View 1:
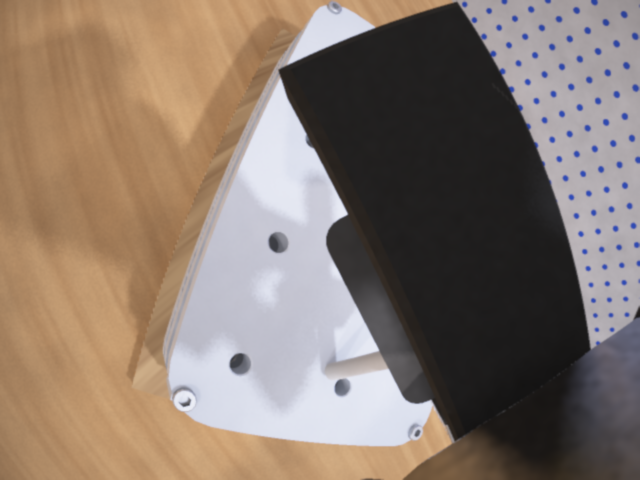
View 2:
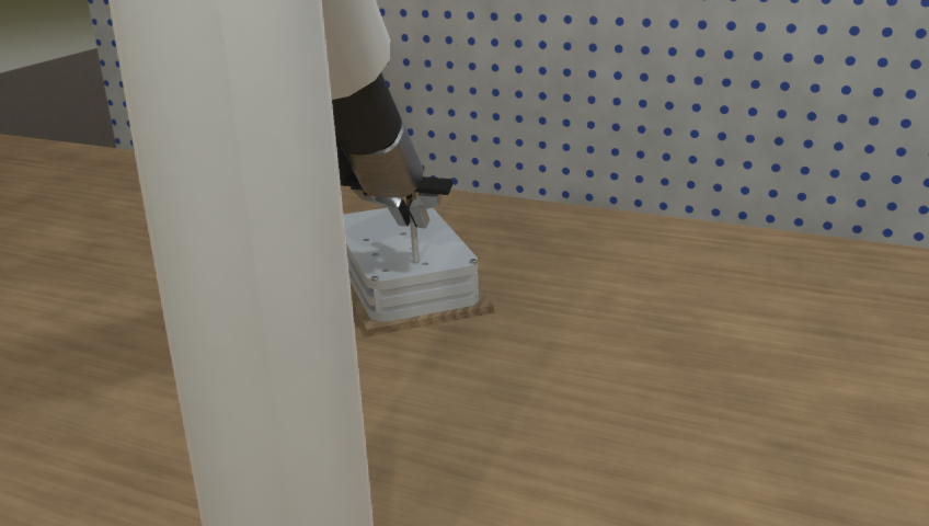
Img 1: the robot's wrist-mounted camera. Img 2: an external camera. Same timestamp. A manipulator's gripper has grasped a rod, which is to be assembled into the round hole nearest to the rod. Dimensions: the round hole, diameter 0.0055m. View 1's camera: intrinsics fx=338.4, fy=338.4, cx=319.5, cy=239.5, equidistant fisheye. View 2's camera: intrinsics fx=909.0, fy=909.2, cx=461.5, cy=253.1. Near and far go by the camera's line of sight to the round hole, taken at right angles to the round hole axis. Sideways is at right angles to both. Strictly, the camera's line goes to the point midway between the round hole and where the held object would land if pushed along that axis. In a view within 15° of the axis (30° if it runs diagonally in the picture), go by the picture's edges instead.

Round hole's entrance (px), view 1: (343, 387)
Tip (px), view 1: (331, 371)
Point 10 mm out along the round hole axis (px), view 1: (363, 396)
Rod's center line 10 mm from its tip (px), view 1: (357, 366)
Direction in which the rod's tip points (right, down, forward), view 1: [-0.61, 0.42, 0.67]
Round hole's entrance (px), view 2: (425, 263)
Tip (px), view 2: (416, 261)
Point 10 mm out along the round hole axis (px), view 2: (424, 251)
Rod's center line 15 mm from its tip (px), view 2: (414, 241)
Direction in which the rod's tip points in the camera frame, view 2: [0.08, 1.00, 0.03]
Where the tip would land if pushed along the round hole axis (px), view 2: (416, 262)
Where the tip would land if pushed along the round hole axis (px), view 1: (329, 370)

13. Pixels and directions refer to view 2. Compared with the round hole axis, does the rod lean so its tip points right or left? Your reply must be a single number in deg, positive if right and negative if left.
1

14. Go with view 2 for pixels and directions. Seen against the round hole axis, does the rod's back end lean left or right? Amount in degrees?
1° left

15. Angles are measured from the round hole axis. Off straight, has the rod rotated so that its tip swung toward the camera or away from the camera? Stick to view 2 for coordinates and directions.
Toward the camera

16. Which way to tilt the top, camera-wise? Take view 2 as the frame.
Toward the camera.

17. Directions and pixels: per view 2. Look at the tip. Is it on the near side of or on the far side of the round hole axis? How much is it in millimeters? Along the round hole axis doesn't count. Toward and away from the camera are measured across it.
2 mm to the far side

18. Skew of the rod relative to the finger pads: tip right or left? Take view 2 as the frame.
Right
